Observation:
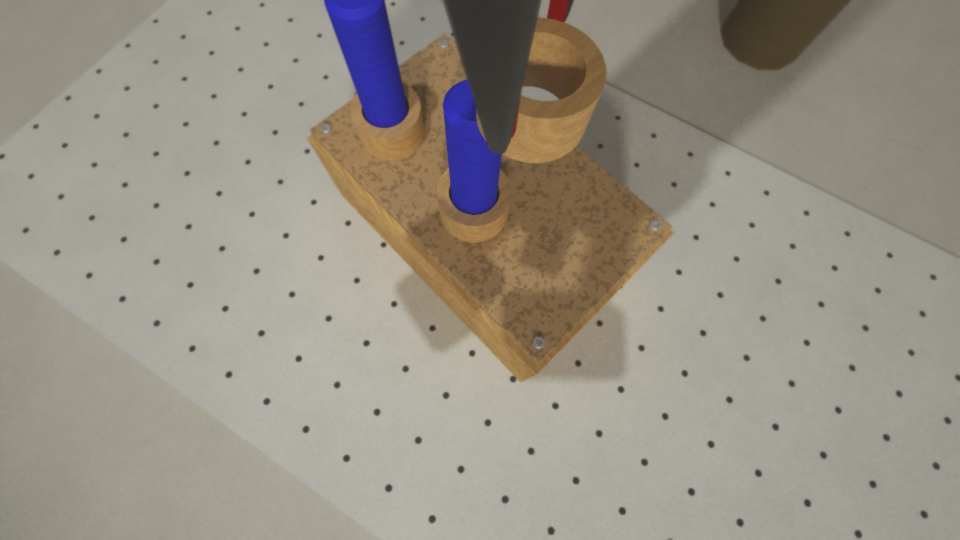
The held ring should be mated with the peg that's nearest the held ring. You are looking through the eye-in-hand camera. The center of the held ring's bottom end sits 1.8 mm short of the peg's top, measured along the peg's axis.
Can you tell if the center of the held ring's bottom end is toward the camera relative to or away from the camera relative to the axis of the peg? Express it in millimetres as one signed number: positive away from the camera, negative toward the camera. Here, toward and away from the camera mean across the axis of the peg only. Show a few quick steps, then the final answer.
Leading end at (530, 116), peg at (475, 99)
Gap along the axis ≈ 1.8 mm
Pushed straight on, it lands at (529, 120)
Its miss has a component of 15.4 px toward the camera
Scale that way ≈ 3.19 px/mm
Offset = 15.4 / 3.19 = 4.8 mm
So: -4.8
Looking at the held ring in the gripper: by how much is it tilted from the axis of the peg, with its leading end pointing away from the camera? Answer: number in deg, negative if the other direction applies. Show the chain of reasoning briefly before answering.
Leading end at (530, 116)
10 mm back along its center line: (537, 87)
If it were straight, that would be at (536, 88)
The difference has a component of 0.9 px away from the camera
At about 3.5 px/mm, that's 0.9 / 3.5 = 0.3 mm
Its top leans asin(0.3 / 10) = 2° that way, so its leading end points toward the camera
So: -2
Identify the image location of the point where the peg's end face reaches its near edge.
(472, 120)
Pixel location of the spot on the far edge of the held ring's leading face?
(534, 73)
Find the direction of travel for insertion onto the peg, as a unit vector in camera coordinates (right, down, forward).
[-0.02, 0.31, 0.95]
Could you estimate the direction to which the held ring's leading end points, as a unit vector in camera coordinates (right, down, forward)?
[-0.05, 0.33, 0.94]
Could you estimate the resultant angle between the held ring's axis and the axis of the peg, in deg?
2
